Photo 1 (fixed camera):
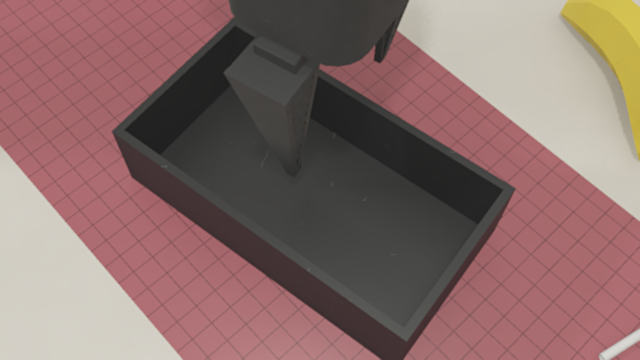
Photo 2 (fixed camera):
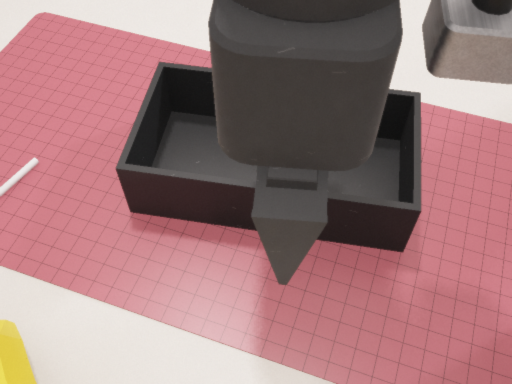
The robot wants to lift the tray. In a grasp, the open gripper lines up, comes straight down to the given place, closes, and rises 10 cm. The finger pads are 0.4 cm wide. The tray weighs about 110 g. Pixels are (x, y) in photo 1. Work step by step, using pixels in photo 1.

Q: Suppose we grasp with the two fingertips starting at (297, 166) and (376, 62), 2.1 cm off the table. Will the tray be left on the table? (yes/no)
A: Way in: clear.
The fingers overlap it by 2.2 cm from their tips.
Width at the pads: 0.3 cm
Once gripped, the pads press on it head-on.
Weight: about 110 g
Center of mass: (310, 188), 4.3 cm horizontally from the middle of where it's gripped
The pads can hold that.
Answer: no
